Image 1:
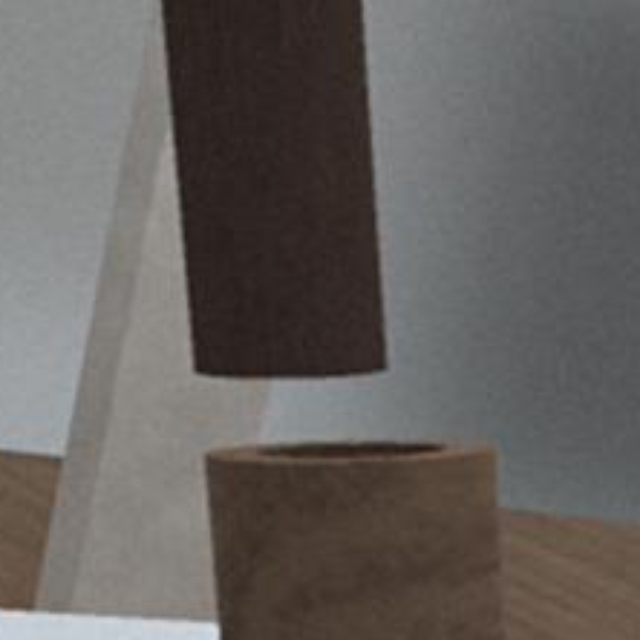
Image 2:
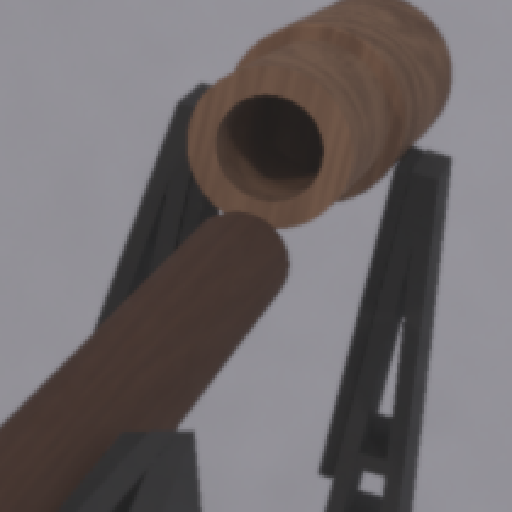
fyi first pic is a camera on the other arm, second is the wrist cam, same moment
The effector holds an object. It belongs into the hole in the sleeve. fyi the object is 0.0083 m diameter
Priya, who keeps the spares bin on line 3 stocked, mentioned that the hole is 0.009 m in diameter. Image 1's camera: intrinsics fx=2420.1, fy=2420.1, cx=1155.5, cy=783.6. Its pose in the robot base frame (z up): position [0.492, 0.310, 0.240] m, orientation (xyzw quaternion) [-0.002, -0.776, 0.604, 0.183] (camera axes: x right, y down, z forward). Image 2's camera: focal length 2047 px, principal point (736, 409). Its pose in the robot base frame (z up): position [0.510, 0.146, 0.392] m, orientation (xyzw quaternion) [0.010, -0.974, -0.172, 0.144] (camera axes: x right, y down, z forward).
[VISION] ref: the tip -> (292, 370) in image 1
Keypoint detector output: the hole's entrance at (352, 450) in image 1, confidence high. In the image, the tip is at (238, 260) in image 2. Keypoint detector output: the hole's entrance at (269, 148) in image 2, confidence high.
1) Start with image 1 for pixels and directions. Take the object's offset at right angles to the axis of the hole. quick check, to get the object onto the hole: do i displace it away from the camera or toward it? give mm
away from the camera, 8.5 mm

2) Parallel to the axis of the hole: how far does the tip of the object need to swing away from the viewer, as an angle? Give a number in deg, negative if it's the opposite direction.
-3

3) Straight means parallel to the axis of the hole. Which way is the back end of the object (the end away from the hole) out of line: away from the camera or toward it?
Toward it

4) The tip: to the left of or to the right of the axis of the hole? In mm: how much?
Left, 2.4 mm

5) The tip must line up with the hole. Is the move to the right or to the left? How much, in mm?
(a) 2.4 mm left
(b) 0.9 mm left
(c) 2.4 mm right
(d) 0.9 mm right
c
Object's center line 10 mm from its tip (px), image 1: (274, 142)
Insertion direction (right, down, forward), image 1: [0.00, 0.98, 0.22]
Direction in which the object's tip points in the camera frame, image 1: [-0.01, 0.96, 0.26]
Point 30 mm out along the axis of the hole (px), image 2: (177, 215)
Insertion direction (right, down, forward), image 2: [-0.01, -0.28, 0.96]
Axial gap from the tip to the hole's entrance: 4.4 mm
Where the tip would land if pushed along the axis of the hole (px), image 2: (250, 249)
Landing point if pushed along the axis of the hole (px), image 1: (299, 466)

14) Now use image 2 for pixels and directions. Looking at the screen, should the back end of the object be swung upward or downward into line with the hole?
upward

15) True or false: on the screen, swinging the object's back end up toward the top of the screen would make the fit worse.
False

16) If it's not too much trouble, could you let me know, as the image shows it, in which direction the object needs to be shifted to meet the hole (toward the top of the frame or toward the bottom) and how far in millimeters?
Toward the top of the frame, 8.6 mm

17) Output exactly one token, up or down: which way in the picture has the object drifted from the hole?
down
